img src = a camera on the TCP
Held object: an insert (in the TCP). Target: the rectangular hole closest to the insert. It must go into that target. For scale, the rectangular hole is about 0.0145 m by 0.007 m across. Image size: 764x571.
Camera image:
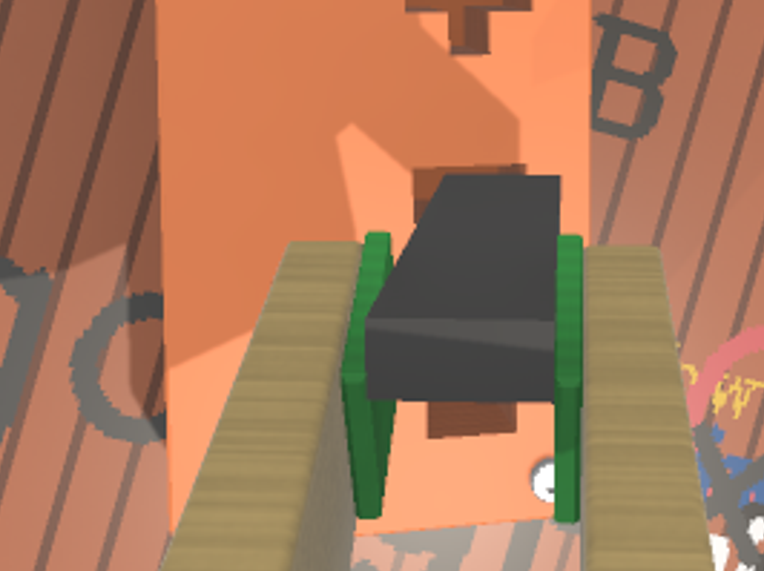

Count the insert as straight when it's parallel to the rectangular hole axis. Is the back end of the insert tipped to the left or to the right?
left
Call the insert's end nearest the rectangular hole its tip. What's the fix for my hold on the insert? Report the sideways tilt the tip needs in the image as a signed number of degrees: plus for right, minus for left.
-15°
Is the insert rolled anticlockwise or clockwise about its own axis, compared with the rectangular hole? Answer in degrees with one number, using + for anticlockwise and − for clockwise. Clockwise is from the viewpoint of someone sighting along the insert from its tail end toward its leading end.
-1
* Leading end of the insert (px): [502, 199]
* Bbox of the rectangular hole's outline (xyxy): [412, 163, 527, 223]
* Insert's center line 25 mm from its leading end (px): [491, 242]
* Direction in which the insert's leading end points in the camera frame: [0.04, -0.09, 1.00]
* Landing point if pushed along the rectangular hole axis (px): [484, 185]
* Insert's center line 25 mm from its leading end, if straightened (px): [555, 241]
